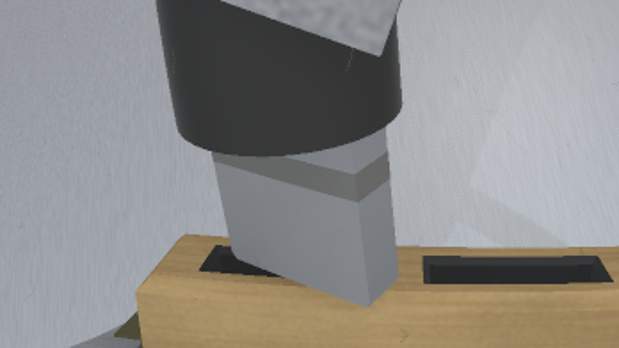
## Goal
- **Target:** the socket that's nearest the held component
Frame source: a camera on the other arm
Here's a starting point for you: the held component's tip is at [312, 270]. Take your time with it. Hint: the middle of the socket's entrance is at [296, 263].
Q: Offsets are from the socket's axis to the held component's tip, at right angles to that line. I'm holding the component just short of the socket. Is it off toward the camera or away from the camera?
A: It's off toward the camera.

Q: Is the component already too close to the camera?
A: Yes

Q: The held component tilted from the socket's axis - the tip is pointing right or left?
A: Right

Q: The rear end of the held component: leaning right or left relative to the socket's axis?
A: Left

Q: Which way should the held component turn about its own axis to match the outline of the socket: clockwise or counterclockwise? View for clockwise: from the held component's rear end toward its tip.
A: Counterclockwise

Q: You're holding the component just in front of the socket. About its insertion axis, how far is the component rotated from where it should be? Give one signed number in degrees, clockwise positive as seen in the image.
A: +32°

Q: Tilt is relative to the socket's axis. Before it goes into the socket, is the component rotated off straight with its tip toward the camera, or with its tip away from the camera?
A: It's rotated with its tip away from the camera.

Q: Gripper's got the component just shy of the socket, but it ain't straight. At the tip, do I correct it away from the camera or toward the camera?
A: Toward

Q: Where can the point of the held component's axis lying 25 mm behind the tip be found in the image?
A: [284, 84]

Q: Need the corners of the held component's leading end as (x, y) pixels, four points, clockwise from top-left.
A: [237, 258], [266, 238], [395, 281], [367, 307]

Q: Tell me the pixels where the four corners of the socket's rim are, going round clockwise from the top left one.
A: [220, 248], [383, 257], [380, 279], [206, 268]

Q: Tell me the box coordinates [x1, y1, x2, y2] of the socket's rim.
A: [206, 248, 383, 279]

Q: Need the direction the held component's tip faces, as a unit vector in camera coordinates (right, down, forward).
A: [0.05, 0.95, 0.31]

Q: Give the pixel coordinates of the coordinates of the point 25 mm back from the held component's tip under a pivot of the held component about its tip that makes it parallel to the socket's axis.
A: [310, 74]

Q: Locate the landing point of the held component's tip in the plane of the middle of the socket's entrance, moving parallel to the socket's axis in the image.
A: [312, 283]

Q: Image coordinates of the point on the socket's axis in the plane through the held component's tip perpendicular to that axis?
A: [295, 251]
